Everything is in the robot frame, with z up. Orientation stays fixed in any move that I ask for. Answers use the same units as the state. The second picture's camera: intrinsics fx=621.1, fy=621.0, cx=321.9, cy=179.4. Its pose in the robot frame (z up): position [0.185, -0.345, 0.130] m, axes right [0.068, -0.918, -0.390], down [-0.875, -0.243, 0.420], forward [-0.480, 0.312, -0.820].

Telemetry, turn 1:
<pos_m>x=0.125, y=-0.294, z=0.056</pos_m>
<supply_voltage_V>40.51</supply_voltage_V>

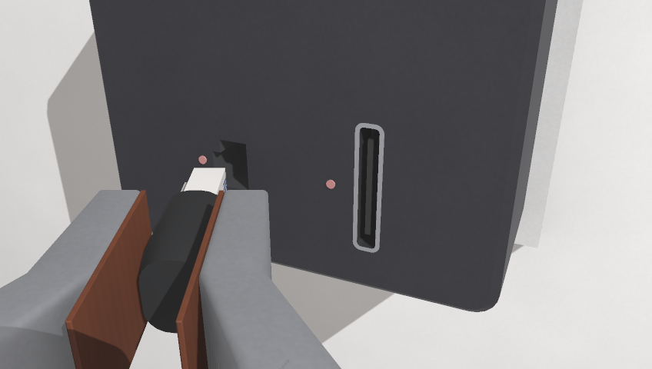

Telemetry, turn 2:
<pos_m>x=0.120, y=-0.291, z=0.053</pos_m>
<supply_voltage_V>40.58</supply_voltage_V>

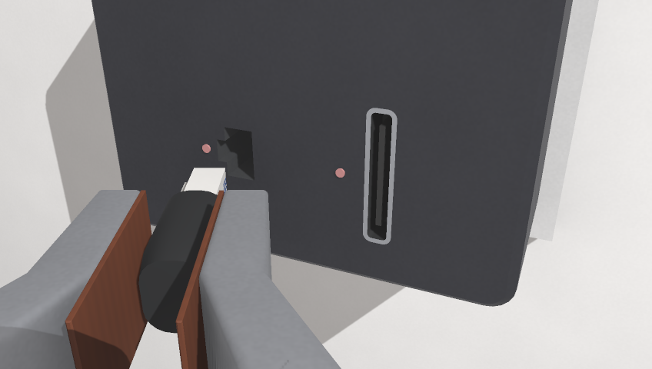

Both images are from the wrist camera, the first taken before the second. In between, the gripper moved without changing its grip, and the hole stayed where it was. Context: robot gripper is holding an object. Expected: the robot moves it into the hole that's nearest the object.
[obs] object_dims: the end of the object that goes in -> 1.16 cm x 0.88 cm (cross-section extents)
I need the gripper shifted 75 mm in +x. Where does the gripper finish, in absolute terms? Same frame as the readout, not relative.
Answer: x=0.195, y=-0.291, z=0.053
